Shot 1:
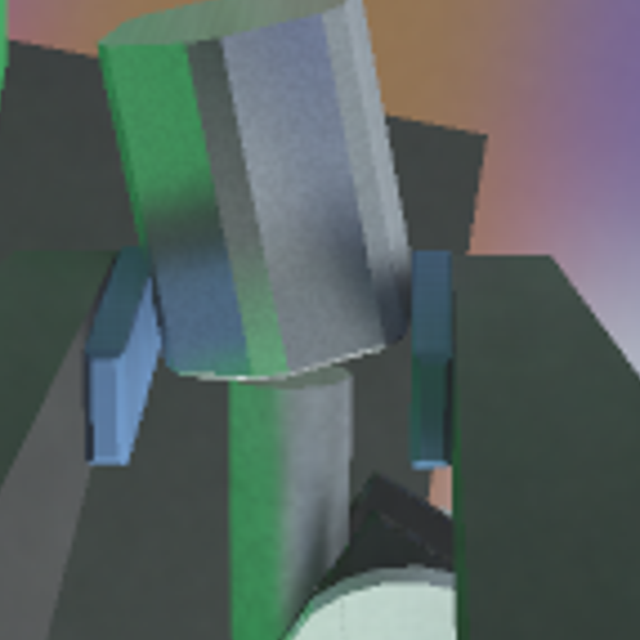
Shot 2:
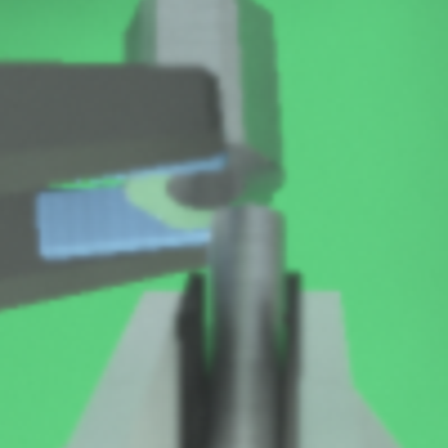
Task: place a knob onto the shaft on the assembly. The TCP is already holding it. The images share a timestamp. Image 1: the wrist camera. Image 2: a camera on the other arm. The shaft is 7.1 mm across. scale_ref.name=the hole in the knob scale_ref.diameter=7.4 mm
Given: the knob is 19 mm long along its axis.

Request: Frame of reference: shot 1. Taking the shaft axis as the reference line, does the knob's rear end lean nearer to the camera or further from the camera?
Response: Nearer

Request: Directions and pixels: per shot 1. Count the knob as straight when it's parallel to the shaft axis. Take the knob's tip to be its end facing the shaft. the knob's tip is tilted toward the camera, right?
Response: no

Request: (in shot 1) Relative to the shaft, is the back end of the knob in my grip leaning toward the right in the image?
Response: No

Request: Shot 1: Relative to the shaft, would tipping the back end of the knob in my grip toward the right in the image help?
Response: Yes

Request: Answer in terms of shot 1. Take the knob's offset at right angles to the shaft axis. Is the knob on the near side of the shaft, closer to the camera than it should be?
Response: Yes

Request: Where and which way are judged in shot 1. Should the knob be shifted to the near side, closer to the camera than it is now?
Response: No
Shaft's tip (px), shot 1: (290, 374)
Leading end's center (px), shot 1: (295, 339)
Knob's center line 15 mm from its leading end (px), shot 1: (243, 85)
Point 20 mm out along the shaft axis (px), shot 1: (290, 35)
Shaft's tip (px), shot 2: (248, 219)
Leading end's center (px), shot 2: (205, 187)
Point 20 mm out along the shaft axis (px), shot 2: (251, 30)
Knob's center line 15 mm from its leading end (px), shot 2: (200, 62)
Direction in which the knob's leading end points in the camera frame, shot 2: [0.06, 0.83, -0.56]
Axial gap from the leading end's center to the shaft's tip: 3.0 mm
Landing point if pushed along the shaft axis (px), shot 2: (204, 217)
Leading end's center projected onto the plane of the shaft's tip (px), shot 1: (295, 390)
